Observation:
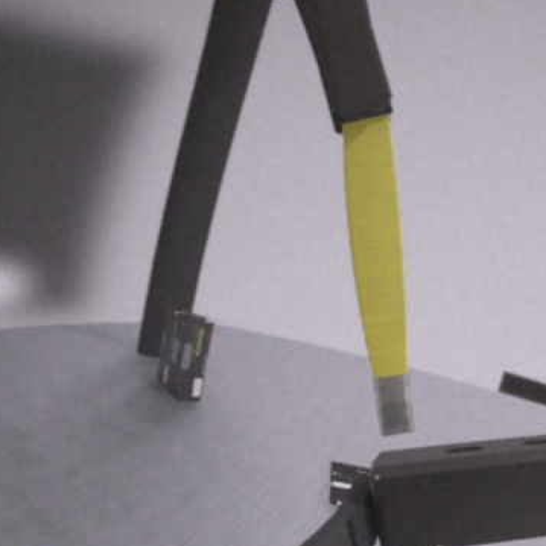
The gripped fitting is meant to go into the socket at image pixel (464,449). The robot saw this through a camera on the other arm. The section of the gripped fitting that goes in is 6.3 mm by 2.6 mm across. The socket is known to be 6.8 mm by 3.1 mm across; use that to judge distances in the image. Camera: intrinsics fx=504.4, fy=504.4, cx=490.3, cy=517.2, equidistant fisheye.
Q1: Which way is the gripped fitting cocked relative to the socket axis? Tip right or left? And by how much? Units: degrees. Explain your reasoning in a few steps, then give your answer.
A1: Tip at (398, 433)
50 mm back along its center line: (368, 157)
If it were straight, that would be at (375, 151)
The difference has a component of 8.4 px left
At about 5.89 px/mm, that's 8.4 / 5.89 = 1.4 mm
Its rear end leans asin(1.4 / 50) = 2° that way, so its tip points right
So: 2° right
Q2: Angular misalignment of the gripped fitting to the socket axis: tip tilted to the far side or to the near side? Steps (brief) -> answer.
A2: If it were straight, the gripped fitting would be seen about 78° from end-on
It's seen about 81° from end-on
Its rear end leans 81 - 78 = 3° to the far side, so its tip points to the near side
So: Near side
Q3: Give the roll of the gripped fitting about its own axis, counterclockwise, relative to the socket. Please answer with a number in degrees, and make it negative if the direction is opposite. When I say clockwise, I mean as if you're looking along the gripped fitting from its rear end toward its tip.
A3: 6
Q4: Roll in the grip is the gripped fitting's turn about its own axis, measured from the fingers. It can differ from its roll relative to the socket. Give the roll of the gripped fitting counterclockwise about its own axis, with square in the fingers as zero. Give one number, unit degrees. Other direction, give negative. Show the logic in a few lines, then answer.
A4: Across its tip, its midline runs from (380, 436) to (415, 430)
Square in the fingers, that would run from (380, 436) to (415, 430)
So it's rolled about 0°
So: 0
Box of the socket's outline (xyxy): [445, 446, 482, 452]
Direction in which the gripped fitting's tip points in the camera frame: [0.09, 0.94, 0.34]
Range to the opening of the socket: 9.0 cm
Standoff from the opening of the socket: 4.2 mm
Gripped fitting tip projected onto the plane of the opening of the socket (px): (400, 456)
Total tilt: 3°
